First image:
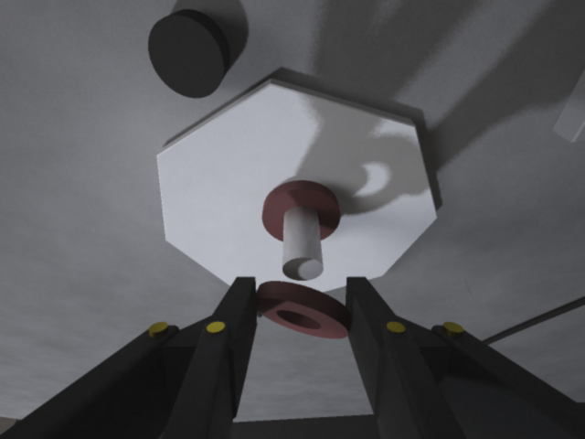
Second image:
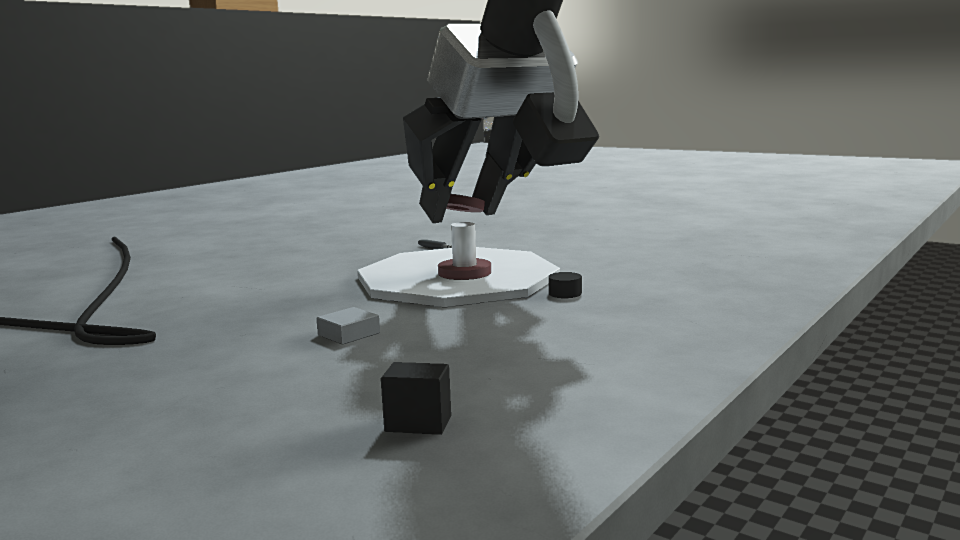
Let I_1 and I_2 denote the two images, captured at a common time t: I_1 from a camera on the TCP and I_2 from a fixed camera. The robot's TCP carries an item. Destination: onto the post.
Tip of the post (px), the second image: (463, 224)
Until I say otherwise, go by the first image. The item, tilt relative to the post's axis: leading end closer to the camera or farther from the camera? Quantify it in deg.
8° closer
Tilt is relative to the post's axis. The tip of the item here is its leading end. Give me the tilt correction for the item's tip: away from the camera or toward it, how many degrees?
Away from the camera, 8°
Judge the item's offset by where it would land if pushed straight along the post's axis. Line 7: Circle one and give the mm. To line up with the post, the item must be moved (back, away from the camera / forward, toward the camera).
Forward, toward the camera, 7.6 mm
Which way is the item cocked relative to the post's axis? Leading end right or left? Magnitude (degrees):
18° right
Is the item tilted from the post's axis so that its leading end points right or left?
Right
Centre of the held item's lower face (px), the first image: (303, 303)
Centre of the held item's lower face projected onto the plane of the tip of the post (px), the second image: (457, 222)
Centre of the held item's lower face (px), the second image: (456, 207)
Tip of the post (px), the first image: (302, 269)
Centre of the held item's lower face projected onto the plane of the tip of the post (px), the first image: (302, 279)
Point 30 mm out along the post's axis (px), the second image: (461, 182)
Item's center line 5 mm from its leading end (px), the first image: (299, 315)
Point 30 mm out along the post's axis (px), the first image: (305, 344)
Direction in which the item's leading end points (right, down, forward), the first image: [0.30, -0.78, 0.55]
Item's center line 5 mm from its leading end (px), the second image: (457, 200)
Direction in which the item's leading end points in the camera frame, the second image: [-0.14, 0.99, -0.05]
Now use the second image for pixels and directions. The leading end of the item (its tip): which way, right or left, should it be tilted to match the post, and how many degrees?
Right, 10°
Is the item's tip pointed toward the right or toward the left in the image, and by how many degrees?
Toward the left, 10°
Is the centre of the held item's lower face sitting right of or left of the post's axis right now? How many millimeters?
4.0 mm left
